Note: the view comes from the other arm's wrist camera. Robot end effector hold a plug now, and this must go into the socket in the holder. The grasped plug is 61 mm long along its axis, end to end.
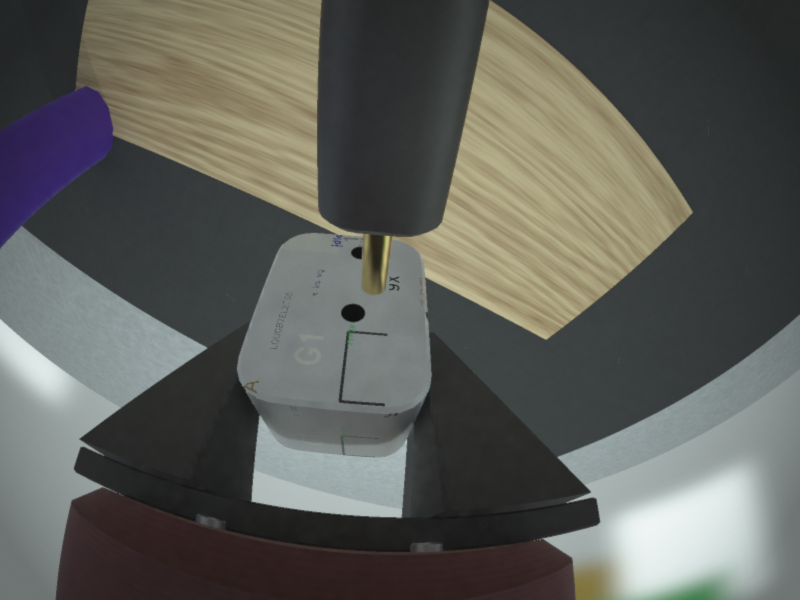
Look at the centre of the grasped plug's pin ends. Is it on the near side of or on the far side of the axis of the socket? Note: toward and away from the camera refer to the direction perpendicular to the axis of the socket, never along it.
Near side
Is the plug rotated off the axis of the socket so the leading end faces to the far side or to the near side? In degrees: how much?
0°
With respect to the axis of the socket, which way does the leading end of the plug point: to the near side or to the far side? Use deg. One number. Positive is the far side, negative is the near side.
0
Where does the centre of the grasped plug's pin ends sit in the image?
(376, 252)
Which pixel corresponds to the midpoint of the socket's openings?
(357, 280)
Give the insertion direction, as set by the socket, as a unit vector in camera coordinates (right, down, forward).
[-0.11, 0.67, 0.73]
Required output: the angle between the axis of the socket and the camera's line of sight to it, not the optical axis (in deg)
46
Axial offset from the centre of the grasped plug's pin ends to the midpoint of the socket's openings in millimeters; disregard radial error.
10.8 mm
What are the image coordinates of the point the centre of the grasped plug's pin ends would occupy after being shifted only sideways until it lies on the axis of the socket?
(359, 241)
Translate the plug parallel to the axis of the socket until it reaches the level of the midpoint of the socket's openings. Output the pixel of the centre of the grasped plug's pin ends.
(372, 291)
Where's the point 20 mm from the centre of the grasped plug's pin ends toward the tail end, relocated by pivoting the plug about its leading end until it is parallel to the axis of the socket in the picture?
(385, 156)
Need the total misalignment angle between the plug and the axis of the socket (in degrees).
0
